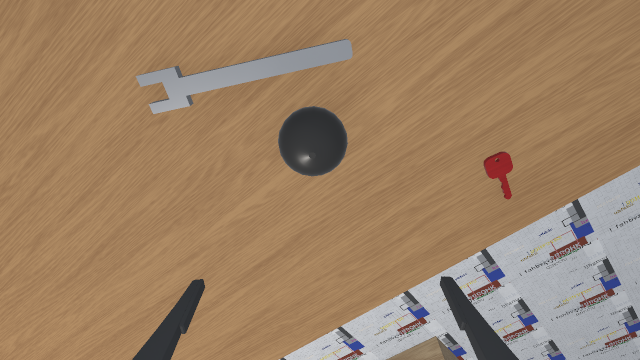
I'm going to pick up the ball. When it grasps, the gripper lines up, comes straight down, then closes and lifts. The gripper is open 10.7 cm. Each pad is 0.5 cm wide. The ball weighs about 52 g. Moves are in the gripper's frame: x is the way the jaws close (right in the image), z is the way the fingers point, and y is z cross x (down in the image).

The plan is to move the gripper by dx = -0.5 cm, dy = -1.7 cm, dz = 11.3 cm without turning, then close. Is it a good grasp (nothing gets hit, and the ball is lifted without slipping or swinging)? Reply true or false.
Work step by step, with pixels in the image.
Open fingertips: (242, 152) and (385, 150)
Their height above the table: 4.5 cm
Way in: clear.
The fingers overlap it by 0.9 cm from their tips.
They meet a corner or a slope.
That's too steep for friction to hold.
Answer: false

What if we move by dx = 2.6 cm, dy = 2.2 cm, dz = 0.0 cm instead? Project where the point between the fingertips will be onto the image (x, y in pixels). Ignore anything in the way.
(376, 314)

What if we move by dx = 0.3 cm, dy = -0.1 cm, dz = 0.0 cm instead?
(328, 280)

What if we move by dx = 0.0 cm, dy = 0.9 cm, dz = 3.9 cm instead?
(321, 241)
